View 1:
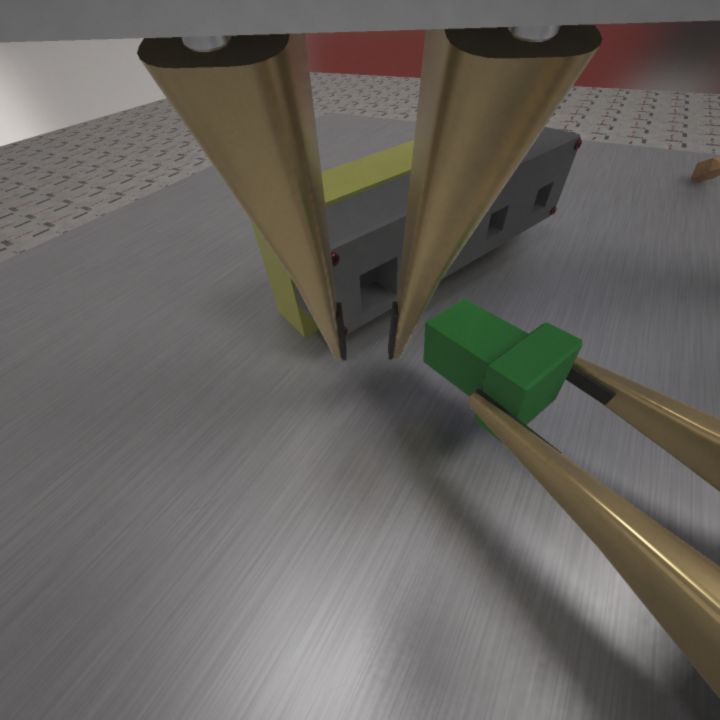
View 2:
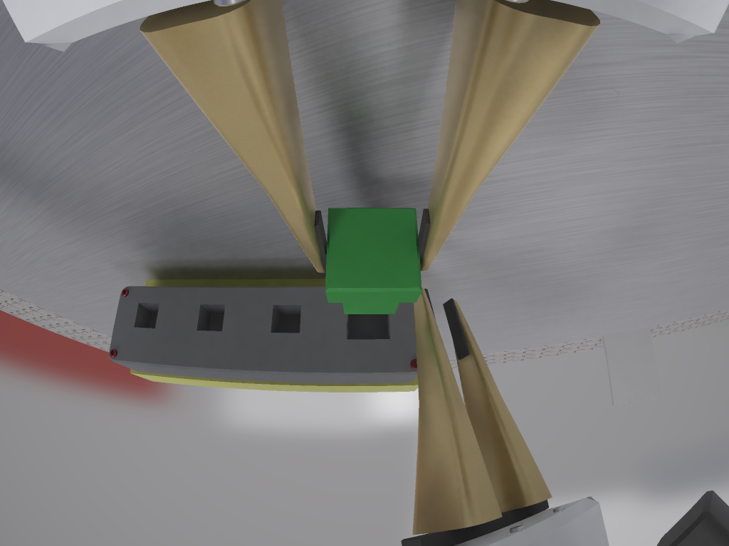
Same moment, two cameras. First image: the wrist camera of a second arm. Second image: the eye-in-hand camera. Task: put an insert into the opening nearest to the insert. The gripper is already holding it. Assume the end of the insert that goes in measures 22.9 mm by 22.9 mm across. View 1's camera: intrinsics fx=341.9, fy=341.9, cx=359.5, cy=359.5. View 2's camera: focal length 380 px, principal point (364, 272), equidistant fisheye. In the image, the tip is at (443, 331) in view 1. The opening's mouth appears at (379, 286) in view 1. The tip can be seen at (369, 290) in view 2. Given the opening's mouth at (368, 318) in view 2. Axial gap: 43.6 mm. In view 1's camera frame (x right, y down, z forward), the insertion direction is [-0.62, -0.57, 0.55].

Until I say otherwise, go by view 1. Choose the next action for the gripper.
Tilt the insert's tail end 4° farther from the camera, pivoting on its tip. Then push it straight in.
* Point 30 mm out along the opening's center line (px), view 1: (421, 315)
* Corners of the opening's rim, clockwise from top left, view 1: (359, 275), (397, 256), (396, 295), (362, 314)
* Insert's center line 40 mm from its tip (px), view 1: (524, 383)
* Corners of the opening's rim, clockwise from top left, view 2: (347, 299), (388, 298), (390, 339), (346, 339)
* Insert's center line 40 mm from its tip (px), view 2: (372, 255)
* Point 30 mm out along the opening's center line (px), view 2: (368, 300)
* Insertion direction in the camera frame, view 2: [0.01, 0.42, 0.91]
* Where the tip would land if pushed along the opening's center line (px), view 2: (368, 319)
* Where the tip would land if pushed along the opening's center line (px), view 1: (378, 286)
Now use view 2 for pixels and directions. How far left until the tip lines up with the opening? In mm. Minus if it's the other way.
0
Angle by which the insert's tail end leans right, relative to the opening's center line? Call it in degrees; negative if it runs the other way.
1
